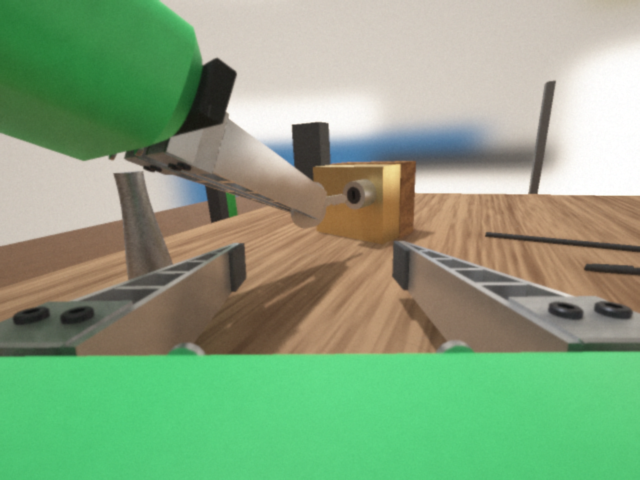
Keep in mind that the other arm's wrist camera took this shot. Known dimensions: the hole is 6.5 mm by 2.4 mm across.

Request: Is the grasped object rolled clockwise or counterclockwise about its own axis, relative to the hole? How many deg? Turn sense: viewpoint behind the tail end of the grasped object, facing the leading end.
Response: Unclear from this view: probably between 5° clockwise and 29° counterclockwise. A closer look or another angle would help.
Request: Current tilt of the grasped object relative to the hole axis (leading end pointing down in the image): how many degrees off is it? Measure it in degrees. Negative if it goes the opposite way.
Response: 2
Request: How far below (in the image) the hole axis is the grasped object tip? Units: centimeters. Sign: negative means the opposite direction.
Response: 0.07
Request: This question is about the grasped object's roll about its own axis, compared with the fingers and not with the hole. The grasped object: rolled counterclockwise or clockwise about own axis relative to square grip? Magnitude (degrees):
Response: Hard to tell from this view: probably between 10° clockwise and 24° counterclockwise. A closer look or another angle would help.
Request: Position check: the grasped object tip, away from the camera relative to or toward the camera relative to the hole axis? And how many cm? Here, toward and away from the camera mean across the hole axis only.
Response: Toward, 0.29 cm
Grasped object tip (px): (345, 198)
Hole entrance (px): (353, 195)
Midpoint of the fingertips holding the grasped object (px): (315, 205)
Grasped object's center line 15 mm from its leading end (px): (330, 201)
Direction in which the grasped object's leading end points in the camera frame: [0.70, -0.21, 0.68]
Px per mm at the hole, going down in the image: 1.5
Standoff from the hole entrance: 1.25 cm
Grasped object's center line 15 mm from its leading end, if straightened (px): (330, 202)
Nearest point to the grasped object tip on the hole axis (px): (342, 198)
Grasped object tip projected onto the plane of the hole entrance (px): (357, 195)
